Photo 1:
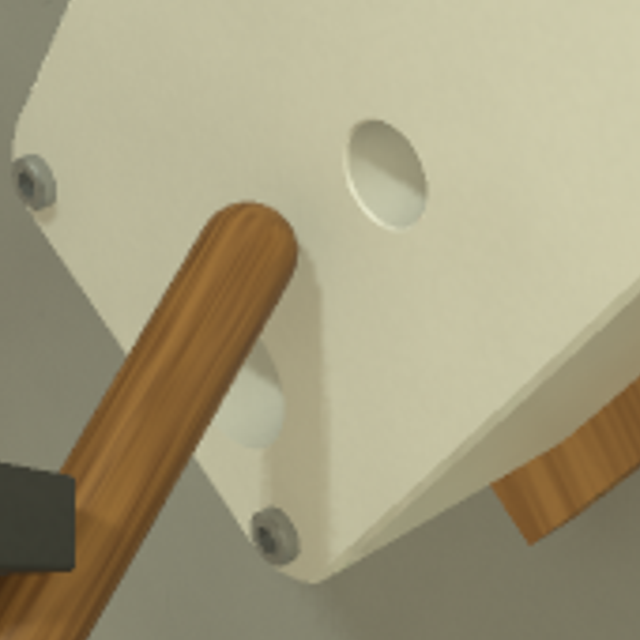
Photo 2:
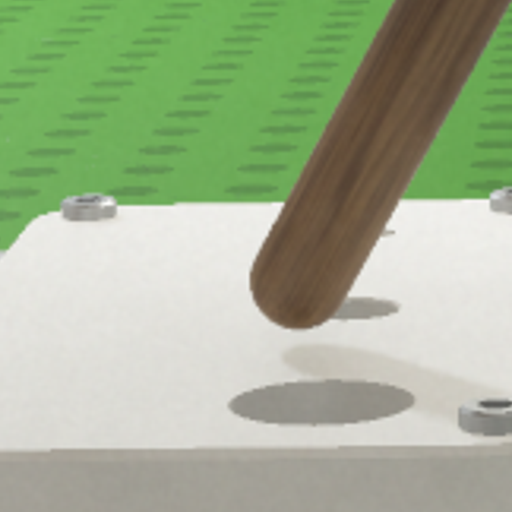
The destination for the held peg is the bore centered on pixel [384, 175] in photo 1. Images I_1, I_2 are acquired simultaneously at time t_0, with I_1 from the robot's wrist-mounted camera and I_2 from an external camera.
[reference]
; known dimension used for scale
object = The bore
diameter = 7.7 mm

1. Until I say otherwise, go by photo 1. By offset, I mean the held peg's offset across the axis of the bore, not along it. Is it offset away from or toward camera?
Away

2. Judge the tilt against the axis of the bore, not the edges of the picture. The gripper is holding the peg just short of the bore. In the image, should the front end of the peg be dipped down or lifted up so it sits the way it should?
down

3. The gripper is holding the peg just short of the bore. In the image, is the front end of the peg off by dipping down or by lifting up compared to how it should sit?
up

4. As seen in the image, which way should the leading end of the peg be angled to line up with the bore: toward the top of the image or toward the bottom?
bottom

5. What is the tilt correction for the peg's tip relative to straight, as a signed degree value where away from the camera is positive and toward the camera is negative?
+2.0°

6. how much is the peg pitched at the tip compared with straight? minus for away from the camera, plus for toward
+2.0°
